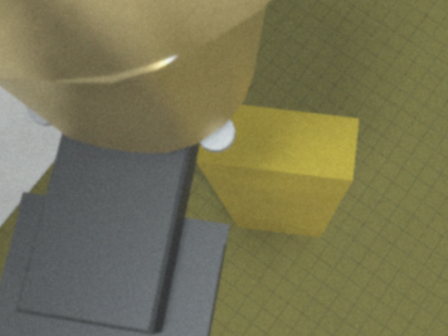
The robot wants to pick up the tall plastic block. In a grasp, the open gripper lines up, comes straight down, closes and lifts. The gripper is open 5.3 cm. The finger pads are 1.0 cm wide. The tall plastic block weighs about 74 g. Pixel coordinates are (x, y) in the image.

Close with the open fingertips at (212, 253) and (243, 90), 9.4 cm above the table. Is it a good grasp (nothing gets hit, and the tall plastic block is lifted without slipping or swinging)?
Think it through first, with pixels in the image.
Way in: clear.
The fingers overlap it by 2.7 cm from their tips.
Width at the pads: 1.7 cm
Once gripped, the pads press on it head-on.
Weight: about 74 g
Center of mass: (280, 189), 1.7 cm horizontally from the middle of where it's gripped
The pads can hold that.
Answer: Yes.
